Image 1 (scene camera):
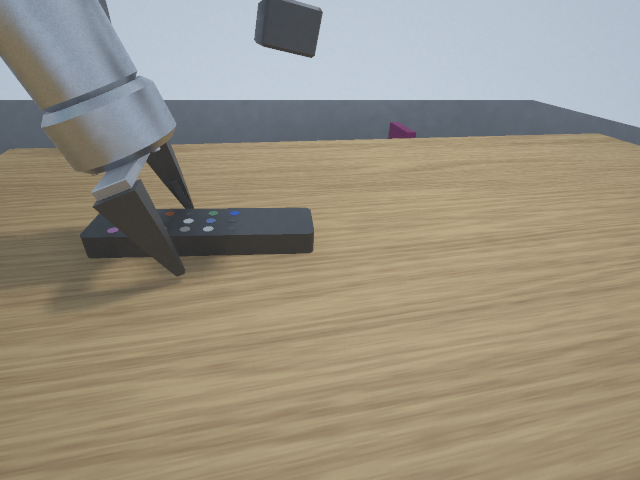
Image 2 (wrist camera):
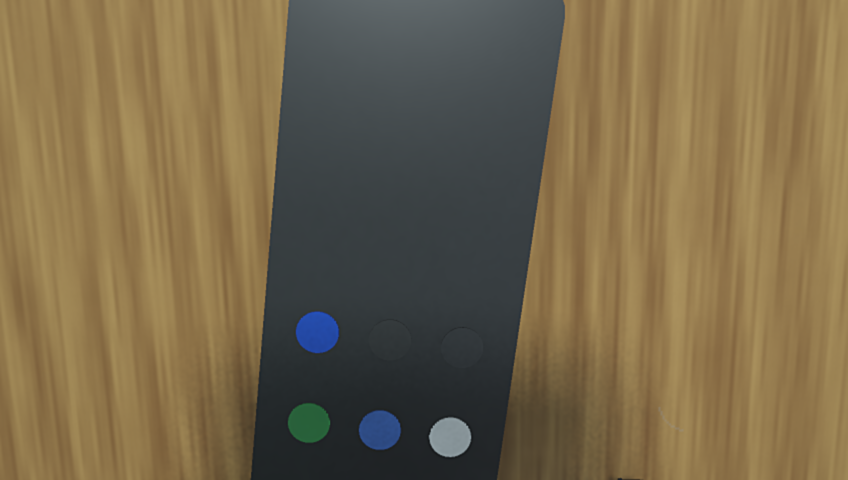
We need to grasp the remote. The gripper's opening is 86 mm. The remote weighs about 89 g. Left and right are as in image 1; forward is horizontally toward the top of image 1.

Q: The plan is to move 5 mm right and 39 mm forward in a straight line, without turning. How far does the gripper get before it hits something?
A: About 27 mm
